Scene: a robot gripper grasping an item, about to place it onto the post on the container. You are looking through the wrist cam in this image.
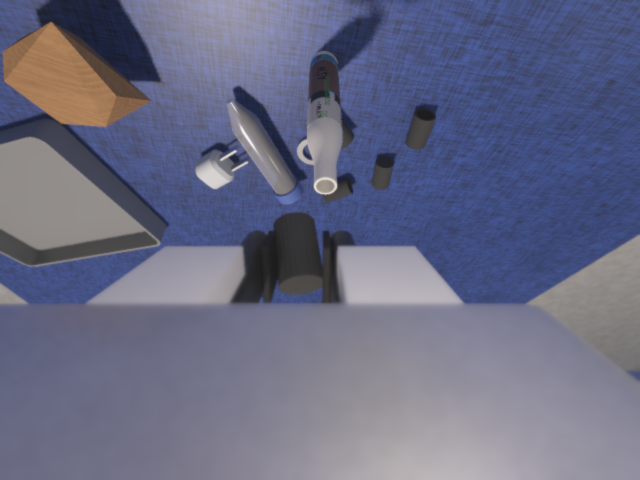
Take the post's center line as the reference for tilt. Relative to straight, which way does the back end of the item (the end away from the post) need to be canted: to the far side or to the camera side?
Camera side
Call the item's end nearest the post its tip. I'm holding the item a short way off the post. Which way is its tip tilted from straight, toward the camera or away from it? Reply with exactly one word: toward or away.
toward
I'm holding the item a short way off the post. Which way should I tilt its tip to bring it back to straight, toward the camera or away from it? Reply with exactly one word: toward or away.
away
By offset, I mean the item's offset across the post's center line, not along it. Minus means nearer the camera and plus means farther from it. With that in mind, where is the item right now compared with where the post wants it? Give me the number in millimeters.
-6 mm
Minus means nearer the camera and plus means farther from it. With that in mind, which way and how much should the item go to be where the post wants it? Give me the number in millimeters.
+6 mm
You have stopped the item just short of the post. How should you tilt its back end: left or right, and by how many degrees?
Left, 9°
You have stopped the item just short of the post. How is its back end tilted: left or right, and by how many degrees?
Right, 9°
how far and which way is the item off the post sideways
12 mm left
